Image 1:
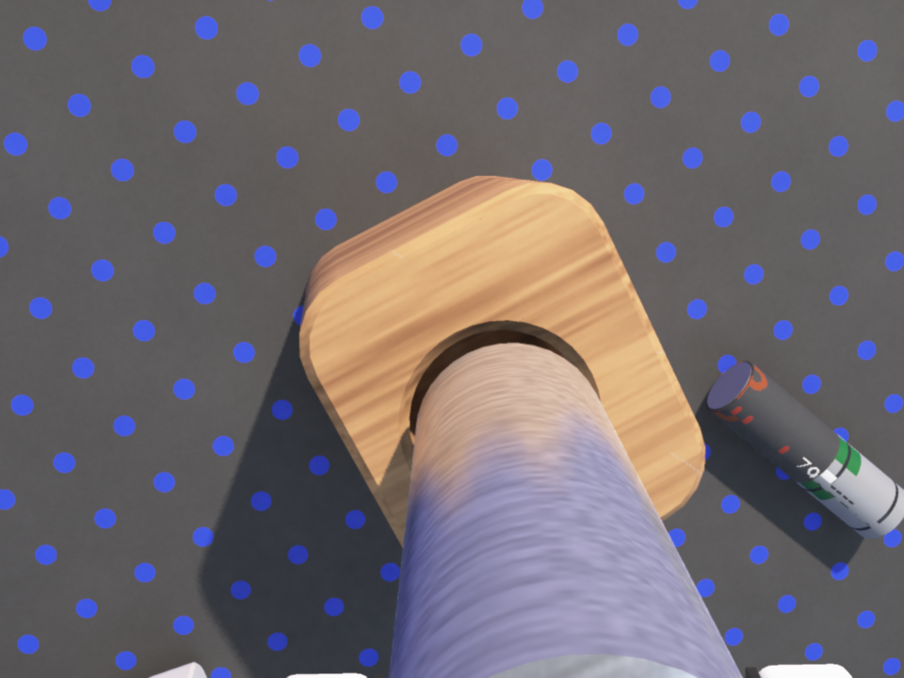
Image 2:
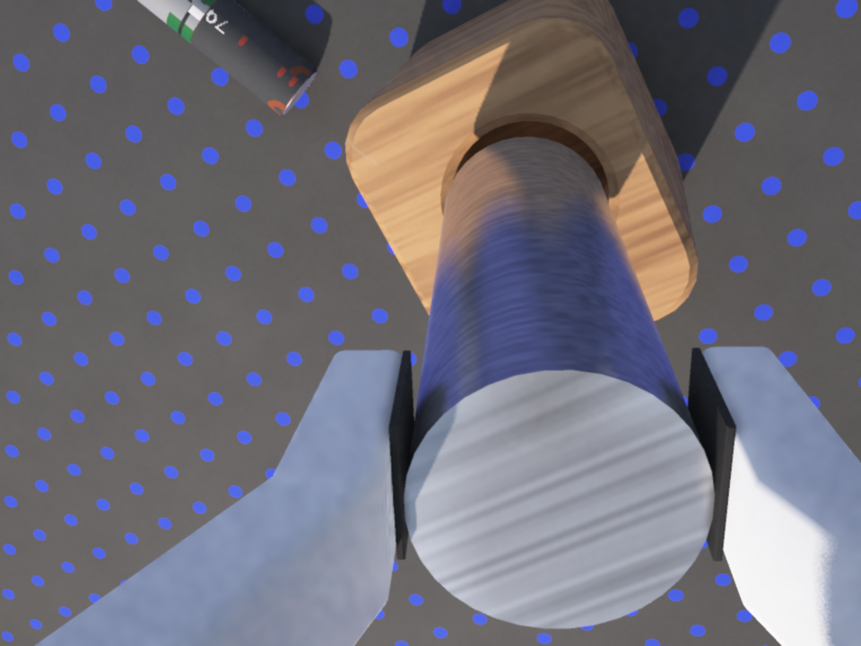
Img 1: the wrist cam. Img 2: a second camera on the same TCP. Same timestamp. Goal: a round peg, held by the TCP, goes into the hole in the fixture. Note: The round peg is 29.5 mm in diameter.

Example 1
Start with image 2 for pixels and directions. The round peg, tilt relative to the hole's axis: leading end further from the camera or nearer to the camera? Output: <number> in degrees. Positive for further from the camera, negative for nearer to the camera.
4
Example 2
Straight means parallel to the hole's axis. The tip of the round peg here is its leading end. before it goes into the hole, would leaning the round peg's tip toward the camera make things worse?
no
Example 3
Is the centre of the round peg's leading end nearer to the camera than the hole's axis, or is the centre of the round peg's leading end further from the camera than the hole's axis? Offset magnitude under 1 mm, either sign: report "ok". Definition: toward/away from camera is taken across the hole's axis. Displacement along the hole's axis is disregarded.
ok
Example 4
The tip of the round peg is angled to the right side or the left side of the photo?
It is angled to the left side.
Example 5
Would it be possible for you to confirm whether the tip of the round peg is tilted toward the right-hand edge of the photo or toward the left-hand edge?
It is tilted toward the left-hand edge.
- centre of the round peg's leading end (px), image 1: (510, 435)
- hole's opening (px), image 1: (501, 422)
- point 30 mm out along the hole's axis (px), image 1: (538, 479)
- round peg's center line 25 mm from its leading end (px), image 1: (521, 494)
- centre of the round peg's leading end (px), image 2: (524, 217)
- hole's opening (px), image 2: (528, 201)
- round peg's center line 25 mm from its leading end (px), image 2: (530, 266)
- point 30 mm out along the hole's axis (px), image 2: (513, 263)
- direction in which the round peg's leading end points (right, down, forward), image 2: [0.06, -0.41, 0.91]
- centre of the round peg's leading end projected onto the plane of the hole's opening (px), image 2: (528, 202)
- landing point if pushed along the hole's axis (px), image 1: (501, 421)
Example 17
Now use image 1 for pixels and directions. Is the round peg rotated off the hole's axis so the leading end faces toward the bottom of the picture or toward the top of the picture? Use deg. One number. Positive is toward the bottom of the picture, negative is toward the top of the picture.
-2
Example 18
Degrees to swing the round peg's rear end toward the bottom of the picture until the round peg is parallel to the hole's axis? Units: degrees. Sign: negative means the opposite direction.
-2
